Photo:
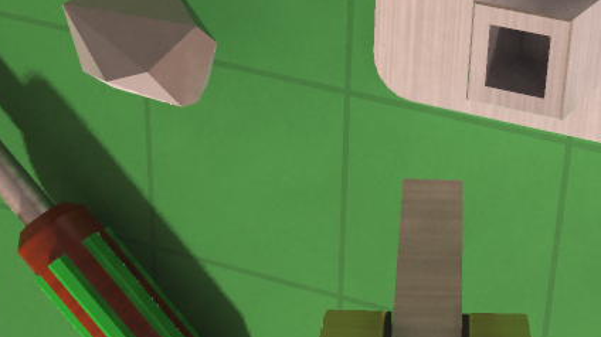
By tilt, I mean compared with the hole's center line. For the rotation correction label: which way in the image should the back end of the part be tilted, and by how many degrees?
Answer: Left, 21°

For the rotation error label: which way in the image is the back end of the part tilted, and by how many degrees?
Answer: Right, 21°

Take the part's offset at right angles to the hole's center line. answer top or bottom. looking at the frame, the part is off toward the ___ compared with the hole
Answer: bottom

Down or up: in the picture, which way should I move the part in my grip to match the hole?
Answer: up

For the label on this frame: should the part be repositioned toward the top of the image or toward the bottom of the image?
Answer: Top

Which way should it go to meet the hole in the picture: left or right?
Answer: Right

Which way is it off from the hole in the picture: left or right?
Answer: Left

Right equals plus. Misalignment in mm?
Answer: -10 mm

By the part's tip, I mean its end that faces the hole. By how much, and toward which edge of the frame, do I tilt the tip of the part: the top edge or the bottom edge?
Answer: 15° toward the bottom edge

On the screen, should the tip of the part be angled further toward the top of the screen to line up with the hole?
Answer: No

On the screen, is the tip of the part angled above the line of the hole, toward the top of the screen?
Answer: Yes
